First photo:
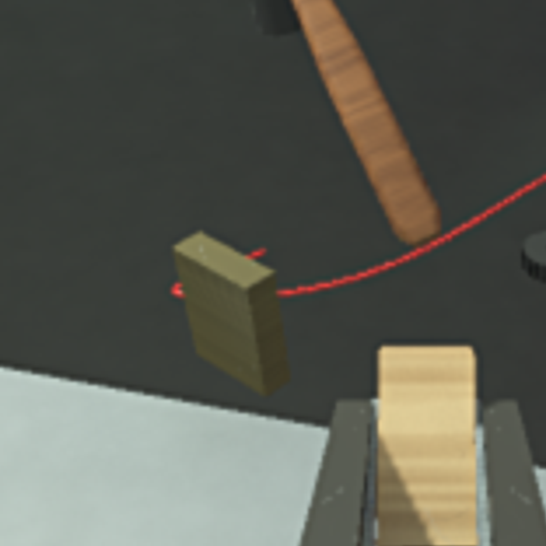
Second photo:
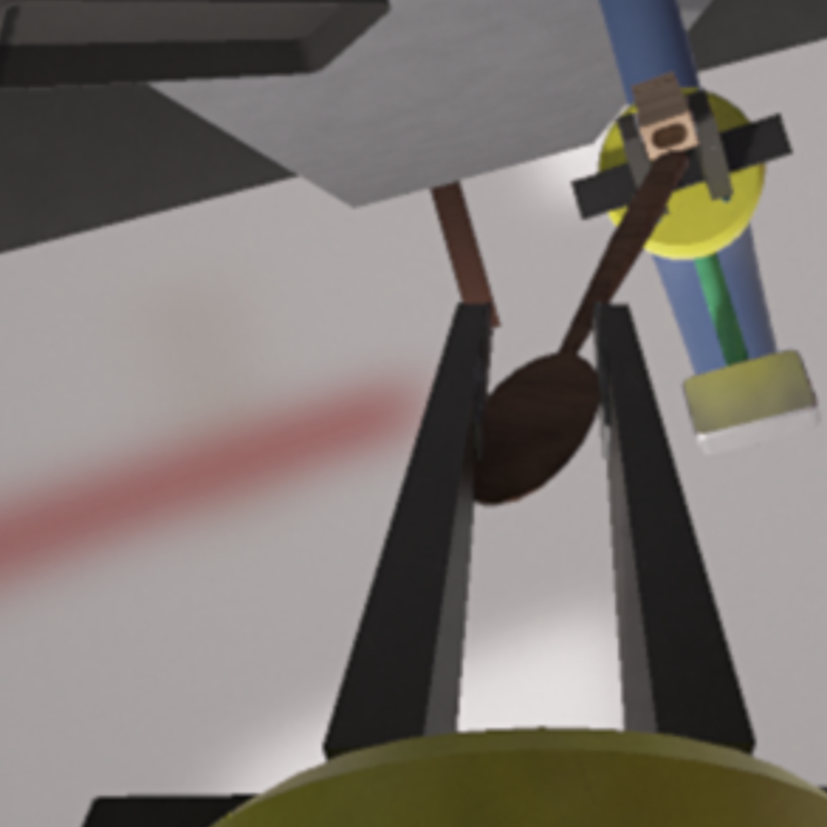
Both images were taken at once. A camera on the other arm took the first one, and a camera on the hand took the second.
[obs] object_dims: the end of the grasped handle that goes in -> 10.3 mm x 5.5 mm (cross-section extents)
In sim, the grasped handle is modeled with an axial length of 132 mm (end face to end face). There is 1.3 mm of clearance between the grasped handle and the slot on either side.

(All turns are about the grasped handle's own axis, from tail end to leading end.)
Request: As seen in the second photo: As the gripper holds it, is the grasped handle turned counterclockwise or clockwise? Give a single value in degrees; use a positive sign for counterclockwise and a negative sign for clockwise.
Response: 18
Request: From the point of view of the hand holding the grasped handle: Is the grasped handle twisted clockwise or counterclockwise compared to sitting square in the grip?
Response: Counterclockwise
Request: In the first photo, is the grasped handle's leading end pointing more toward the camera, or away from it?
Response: Toward
